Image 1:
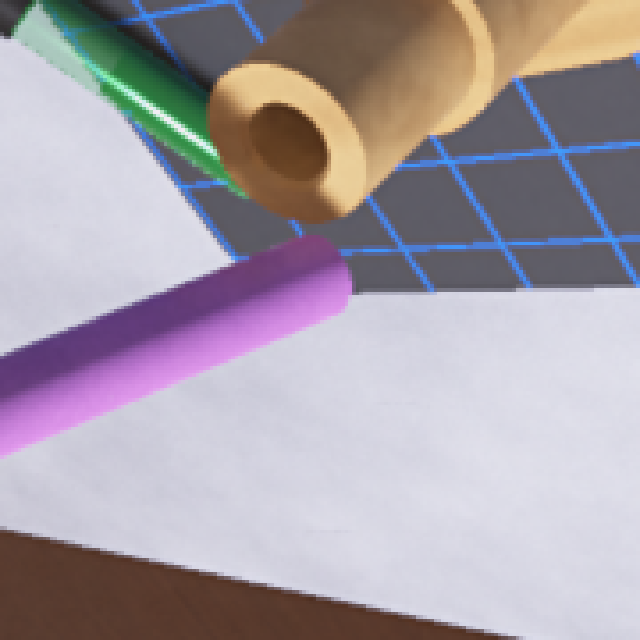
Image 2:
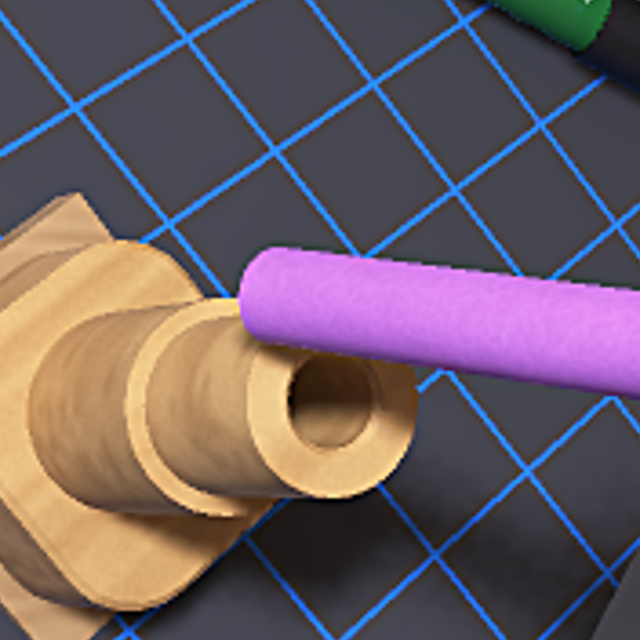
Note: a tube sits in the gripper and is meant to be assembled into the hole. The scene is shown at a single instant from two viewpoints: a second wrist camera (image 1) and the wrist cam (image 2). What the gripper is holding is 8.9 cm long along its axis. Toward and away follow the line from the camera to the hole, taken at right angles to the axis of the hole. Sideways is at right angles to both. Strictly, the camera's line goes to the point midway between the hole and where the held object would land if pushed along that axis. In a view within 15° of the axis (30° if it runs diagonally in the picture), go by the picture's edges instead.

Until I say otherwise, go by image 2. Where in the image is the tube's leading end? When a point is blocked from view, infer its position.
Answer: [275, 295]
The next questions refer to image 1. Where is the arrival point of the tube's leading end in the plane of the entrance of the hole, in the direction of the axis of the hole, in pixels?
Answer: [342, 252]
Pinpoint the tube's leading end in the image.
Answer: [319, 275]
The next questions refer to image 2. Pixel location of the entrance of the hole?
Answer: [335, 400]
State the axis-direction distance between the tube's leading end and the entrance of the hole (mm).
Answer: 4 mm
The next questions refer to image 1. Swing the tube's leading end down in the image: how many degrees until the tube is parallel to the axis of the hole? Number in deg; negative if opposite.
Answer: -18
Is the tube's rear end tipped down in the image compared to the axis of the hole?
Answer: no
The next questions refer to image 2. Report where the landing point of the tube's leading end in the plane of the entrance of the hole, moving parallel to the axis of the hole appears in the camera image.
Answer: [251, 298]
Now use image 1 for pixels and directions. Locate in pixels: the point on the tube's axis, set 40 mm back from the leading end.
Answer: [9, 402]
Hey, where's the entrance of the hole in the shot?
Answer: [284, 145]
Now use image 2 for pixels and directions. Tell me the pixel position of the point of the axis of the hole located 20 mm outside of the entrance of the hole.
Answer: [450, 394]
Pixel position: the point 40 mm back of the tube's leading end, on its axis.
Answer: [617, 342]
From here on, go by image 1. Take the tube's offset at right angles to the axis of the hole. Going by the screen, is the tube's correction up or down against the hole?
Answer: The correction is up on the screen.
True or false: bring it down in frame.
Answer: False
